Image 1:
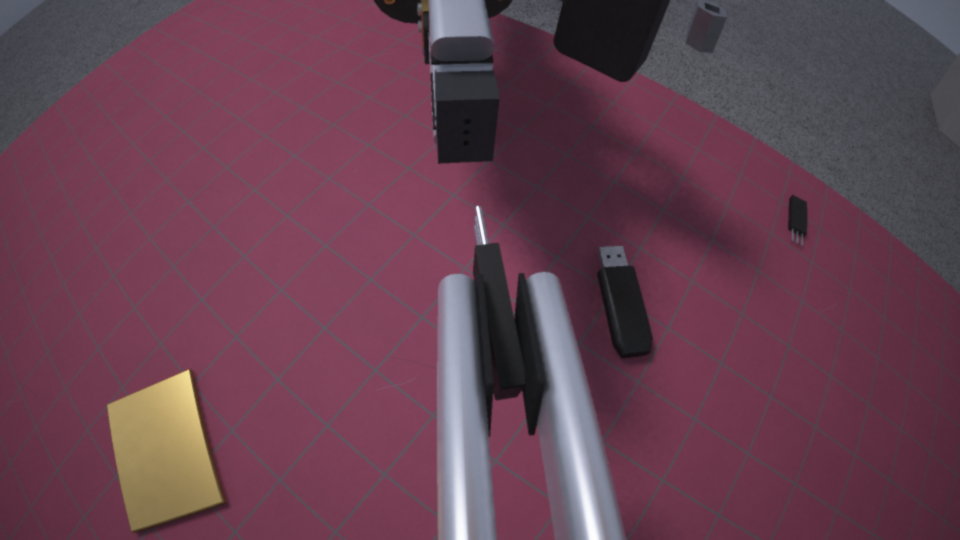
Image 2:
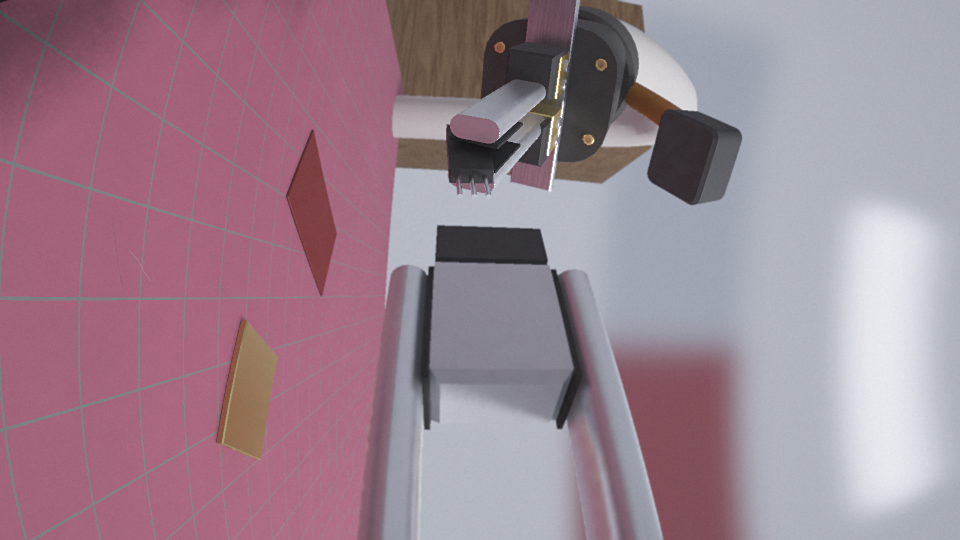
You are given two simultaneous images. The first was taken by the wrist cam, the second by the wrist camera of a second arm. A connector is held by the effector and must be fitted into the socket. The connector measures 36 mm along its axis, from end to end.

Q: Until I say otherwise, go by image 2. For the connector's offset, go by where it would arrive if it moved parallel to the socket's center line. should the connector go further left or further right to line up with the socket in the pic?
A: further right
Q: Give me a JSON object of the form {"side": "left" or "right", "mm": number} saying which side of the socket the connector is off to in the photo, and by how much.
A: {"side": "left", "mm": 1.7}
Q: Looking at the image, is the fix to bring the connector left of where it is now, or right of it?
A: The fix is to bring it right.
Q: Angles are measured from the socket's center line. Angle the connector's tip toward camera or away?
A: toward
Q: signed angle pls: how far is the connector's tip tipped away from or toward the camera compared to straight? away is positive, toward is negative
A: +4°
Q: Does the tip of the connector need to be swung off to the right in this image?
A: No.
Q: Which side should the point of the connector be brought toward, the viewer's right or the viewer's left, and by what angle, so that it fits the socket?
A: The viewer's left, 3°
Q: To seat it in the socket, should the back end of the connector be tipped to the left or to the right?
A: right
